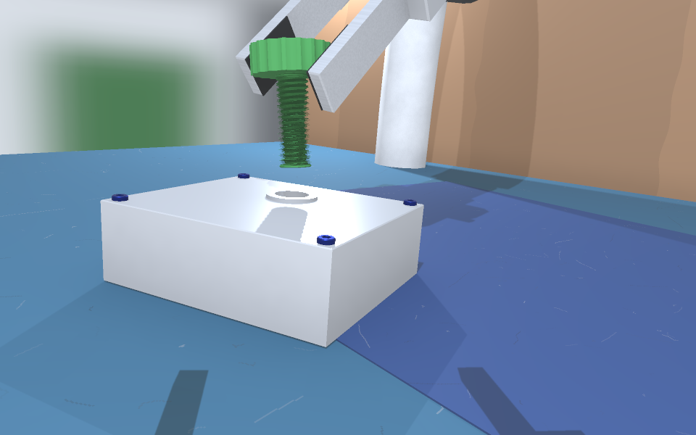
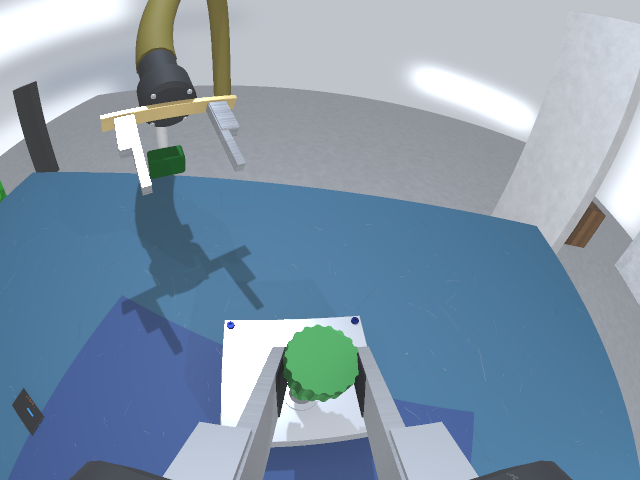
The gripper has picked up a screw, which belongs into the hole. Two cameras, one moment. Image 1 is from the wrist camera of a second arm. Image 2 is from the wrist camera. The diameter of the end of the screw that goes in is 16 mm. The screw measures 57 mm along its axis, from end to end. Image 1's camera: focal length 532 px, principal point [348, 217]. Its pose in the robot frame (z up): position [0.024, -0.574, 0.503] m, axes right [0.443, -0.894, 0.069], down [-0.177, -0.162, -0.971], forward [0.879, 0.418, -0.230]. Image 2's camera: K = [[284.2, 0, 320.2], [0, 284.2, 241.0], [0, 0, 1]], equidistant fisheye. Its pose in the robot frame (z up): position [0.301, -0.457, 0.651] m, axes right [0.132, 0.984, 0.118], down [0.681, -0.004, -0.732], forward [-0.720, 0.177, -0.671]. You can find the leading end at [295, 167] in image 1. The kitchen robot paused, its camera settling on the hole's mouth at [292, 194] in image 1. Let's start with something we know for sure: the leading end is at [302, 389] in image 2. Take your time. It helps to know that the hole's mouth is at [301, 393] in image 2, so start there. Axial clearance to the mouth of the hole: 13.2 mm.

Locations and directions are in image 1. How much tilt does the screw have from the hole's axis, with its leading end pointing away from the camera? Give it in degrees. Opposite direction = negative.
-5

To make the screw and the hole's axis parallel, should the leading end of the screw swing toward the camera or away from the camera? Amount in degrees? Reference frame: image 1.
away, 5°

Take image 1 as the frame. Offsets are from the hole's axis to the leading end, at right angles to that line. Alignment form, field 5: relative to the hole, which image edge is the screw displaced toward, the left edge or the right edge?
Right edge

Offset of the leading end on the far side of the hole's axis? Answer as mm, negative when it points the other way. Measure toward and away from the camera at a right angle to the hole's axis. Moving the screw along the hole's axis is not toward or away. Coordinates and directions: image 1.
1.3

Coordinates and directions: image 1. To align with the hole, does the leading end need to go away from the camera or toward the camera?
toward

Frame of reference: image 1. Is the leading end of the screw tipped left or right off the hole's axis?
right
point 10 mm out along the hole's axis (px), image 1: [293, 173]
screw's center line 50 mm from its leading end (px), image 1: [291, 60]
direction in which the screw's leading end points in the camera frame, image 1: [0.02, 0.99, 0.15]
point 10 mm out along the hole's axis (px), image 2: [301, 389]
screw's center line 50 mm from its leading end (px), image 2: [320, 363]
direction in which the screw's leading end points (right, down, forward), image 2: [-0.24, 0.70, 0.67]
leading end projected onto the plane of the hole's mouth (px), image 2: [300, 395]
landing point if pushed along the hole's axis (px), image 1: [294, 193]

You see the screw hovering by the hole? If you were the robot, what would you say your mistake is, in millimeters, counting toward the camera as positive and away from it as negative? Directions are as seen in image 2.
+1.7 mm

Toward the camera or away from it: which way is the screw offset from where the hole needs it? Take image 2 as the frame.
Toward
